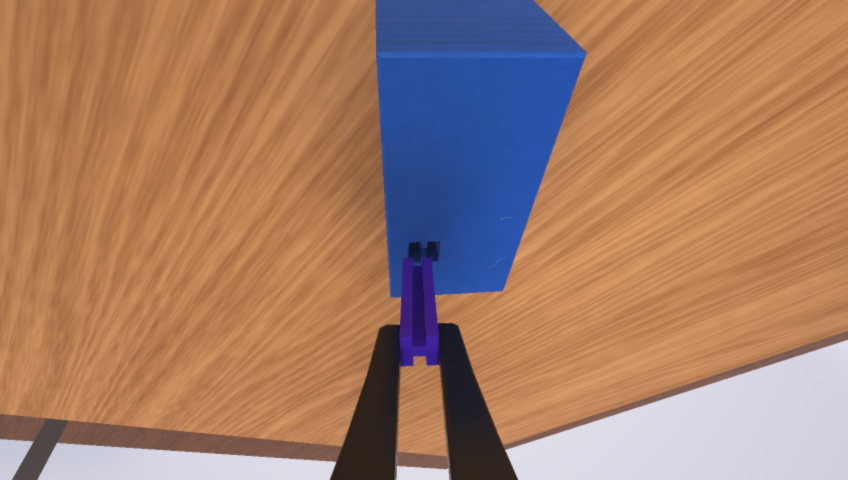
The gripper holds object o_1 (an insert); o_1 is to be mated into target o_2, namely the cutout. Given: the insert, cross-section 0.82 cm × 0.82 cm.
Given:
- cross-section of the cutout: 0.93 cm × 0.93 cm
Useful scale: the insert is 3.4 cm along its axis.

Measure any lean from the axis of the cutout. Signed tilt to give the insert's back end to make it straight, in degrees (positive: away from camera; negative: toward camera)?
+21.0°
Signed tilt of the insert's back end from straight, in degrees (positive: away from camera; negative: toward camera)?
-21.0°
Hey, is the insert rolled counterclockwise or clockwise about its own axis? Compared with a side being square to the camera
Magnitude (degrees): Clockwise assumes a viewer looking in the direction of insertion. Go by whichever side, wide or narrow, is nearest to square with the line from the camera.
0.0 degrees
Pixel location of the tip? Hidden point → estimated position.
(417, 268)
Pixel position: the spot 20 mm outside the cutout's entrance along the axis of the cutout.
(431, 310)
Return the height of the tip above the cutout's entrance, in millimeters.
5.0 mm
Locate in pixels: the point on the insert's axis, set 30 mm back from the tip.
(419, 340)
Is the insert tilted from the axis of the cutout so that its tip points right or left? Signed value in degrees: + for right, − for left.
+2.0
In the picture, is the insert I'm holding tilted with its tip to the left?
No
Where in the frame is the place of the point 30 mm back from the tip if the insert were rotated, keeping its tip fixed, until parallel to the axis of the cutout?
(427, 368)
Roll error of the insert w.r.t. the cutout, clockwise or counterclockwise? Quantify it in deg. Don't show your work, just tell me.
Counterclockwise, 1.6 degrees
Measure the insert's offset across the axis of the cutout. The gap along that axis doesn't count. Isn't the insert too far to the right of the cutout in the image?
No
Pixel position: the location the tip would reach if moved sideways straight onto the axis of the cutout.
(425, 265)
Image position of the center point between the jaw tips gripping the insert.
(419, 330)
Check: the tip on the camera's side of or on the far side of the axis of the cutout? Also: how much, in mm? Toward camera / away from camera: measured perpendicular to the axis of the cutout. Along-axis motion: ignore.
Far side, 1.0 mm
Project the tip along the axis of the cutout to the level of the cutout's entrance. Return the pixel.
(416, 255)
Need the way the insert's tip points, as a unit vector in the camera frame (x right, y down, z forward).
[-0.03, -0.45, 0.89]
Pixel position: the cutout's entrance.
(424, 252)
